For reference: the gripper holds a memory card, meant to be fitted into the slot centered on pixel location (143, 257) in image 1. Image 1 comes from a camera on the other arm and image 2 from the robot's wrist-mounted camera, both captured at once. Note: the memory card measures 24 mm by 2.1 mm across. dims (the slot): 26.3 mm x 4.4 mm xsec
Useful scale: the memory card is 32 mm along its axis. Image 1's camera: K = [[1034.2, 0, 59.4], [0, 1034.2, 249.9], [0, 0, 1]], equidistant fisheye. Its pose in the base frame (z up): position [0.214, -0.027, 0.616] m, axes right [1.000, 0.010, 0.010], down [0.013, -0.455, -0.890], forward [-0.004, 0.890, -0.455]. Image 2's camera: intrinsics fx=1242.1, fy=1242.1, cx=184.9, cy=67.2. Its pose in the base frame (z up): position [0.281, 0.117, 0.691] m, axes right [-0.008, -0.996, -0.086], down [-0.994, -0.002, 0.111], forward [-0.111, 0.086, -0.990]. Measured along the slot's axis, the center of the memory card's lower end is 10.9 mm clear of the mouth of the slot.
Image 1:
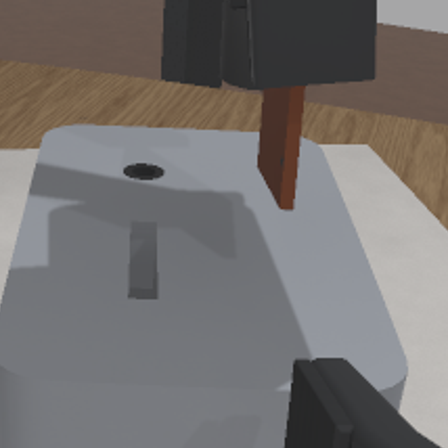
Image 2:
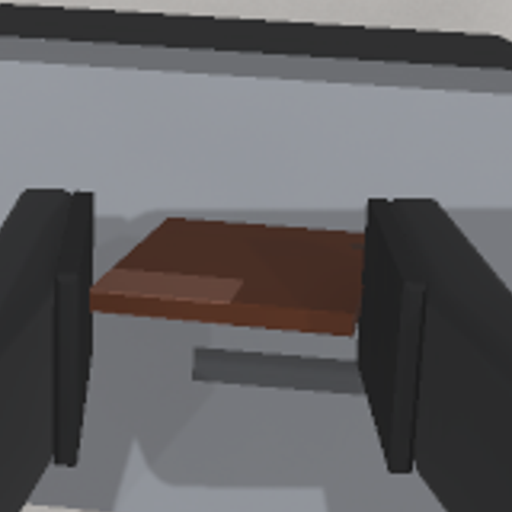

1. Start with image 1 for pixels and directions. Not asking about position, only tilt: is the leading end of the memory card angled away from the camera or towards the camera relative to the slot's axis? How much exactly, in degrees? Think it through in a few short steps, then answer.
Leading end at (273, 187)
10 mm back along its center line: (279, 125)
If it were straight, that would be at (279, 127)
The difference has a component of 2.9 px away from the camera
At about 2.22 px/mm, that's 2.9 / 2.22 = 1.3 mm
Its rear end leans asin(1.3 / 10) = 7° that way, so its leading end points towards the camera
=> towards, 7°
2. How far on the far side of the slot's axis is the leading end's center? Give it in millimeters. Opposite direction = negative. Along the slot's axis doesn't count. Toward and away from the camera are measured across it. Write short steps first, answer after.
Image 1: leading end at (273, 187), slot at (143, 257)
Image 2: leading end at (271, 233), slot at (298, 372)
Let g be the gap along the axis, d the offset away from image 1's camera, and s the offset to the right in image 1
s ≈ 19.5 mm
In image 1 it looks 12.0 mm out along the axis: 0.89 g + 0.46 d - 0.03 s = 12.0
In image 2 it looks -2.9 mm across the axis (right is positive): -0.99 d + 0.17 s = -2.9
Solving: g = 10.9 mm, d = 6.3 mm
=> 6.3
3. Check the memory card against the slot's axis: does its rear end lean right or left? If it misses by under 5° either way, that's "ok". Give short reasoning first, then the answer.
Leading end at (273, 187)
10 mm back along its center line: (279, 125)
If it were straight, that would be at (279, 127)
The difference has a component of 0.0 px right
At about 6.48 px/mm, that's 0.0 / 6.48 = 0.0 mm
Its rear end leans asin(0.0 / 10) = 0° that way
=> ok
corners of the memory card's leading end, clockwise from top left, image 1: (256, 167), (269, 168), (293, 210), (279, 210)
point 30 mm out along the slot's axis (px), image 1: (152, 73)
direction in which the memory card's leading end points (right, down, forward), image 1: [-0.03, 0.94, 0.34]
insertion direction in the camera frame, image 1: [-0.01, 0.89, 0.46]
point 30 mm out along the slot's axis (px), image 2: (300, 479)
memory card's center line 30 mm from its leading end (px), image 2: (221, 306)
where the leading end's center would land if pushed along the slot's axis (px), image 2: (272, 212)
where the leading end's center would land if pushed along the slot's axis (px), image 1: (267, 249)
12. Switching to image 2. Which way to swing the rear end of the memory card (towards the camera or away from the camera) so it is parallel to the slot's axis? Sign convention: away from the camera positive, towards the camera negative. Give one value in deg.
1
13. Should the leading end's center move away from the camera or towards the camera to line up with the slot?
away
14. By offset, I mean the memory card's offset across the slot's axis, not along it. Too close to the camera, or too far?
Too close.
